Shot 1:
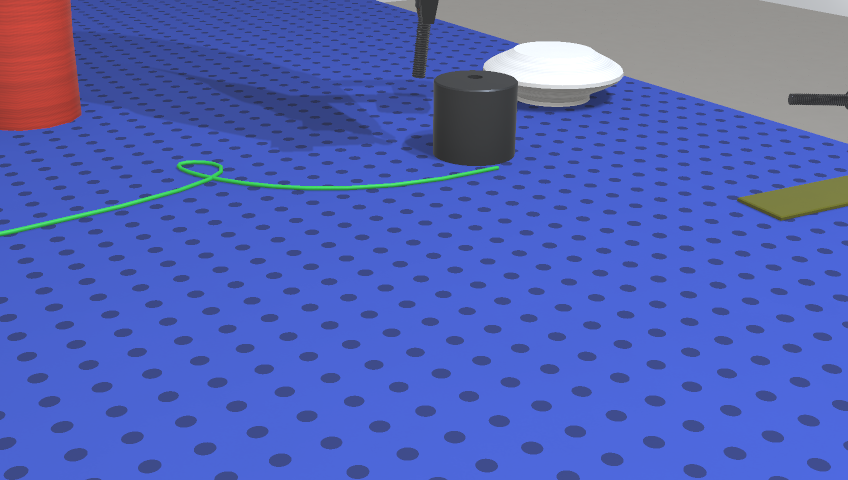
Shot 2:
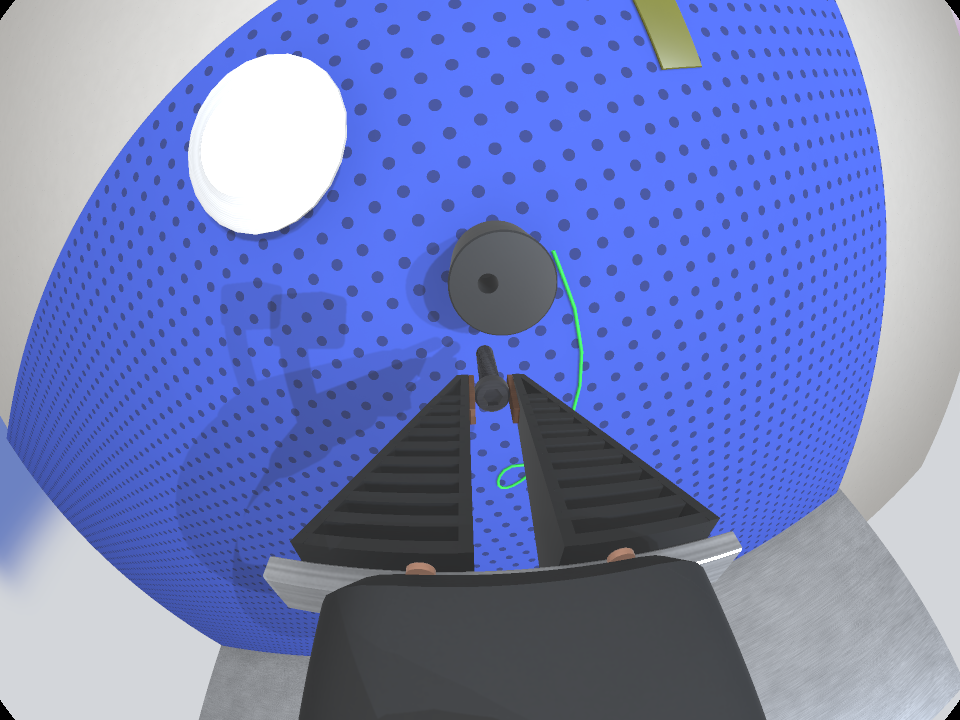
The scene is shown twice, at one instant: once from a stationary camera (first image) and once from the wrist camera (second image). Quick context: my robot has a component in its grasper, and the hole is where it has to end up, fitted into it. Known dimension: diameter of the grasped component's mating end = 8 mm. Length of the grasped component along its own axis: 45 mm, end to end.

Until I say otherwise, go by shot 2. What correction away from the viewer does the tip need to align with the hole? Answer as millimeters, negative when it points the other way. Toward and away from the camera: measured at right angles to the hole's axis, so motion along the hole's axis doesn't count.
-31.9
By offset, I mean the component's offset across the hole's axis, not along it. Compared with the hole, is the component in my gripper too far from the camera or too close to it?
It's too far from the camera.
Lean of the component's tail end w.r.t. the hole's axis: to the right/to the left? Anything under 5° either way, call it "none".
none
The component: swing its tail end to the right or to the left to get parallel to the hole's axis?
left
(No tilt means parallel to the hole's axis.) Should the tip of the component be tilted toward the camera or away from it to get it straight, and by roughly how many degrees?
Toward the camera, 5°
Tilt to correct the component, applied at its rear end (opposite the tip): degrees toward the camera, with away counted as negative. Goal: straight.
-5°
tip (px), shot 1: (418, 76)
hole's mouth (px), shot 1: (475, 76)
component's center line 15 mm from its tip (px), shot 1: (421, 50)
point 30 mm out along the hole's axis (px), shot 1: (476, 24)
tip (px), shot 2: (484, 352)
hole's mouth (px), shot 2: (488, 283)
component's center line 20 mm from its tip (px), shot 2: (487, 369)
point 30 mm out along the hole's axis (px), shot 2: (493, 305)
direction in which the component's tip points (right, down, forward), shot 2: [-0.05, -0.36, 0.93]
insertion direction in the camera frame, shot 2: [-0.04, -0.45, 0.89]
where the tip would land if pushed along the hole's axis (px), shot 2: (484, 352)
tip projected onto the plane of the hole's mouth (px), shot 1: (418, 77)
